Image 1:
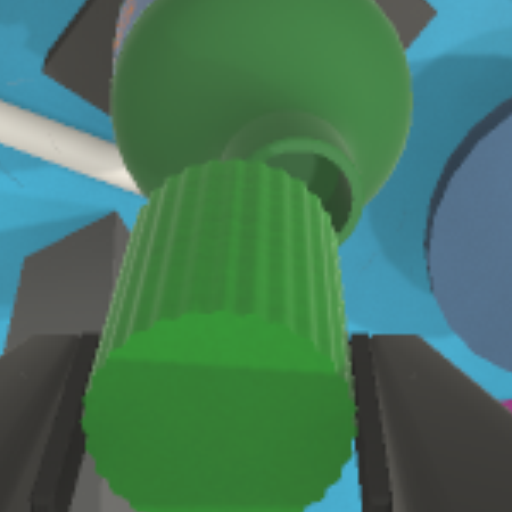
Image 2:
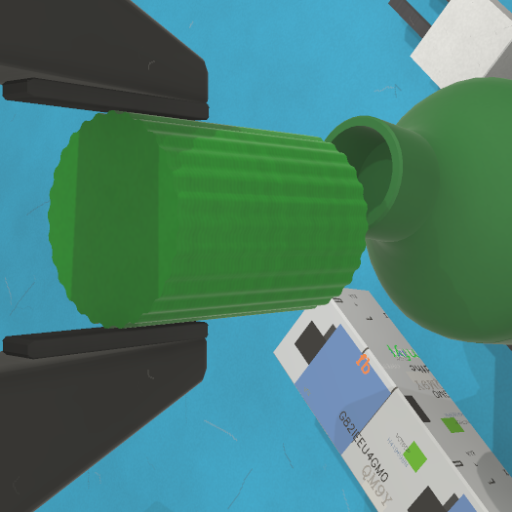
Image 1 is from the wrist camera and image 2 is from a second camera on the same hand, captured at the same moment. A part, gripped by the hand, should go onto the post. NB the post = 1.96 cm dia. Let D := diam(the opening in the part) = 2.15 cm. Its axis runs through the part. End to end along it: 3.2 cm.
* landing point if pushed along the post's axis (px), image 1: (226,212)
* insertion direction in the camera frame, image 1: [-0.13, -0.33, 0.94]
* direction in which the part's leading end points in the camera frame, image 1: [0.00, -0.34, 0.94]
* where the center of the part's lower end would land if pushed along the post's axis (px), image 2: (350,231)

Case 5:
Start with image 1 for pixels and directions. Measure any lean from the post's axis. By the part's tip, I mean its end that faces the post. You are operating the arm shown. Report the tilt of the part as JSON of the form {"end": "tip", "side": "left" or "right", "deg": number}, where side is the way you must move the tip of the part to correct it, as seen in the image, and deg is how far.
{"end": "tip", "side": "left", "deg": 8}

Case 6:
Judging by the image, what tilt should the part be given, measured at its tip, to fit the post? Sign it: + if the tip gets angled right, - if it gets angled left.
-8°
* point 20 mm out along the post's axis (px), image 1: (320,284)
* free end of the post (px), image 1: (295,204)
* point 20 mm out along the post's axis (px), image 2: (258,147)
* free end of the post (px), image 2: (353,174)
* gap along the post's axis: 11 mm
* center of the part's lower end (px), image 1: (233,252)
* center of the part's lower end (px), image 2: (302,222)

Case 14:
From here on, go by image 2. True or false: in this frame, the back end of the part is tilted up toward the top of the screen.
False

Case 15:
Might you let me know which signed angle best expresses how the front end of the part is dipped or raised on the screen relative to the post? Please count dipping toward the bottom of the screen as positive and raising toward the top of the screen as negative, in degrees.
-7°
